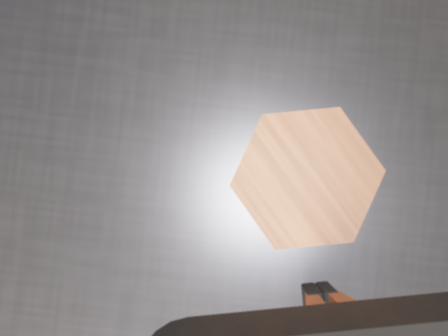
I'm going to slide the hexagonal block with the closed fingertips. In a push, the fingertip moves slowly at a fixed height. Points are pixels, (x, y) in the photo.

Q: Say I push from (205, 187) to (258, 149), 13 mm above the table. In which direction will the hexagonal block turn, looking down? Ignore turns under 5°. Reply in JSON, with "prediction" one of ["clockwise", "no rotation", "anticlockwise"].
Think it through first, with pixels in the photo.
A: In the photo, it goes mostly right.
The center of mass is at (305, 178).
The push's line passes above the center of mass.
Pushing right, above the center of mass, turns it clockwise.
Answer: {"prediction": "clockwise"}
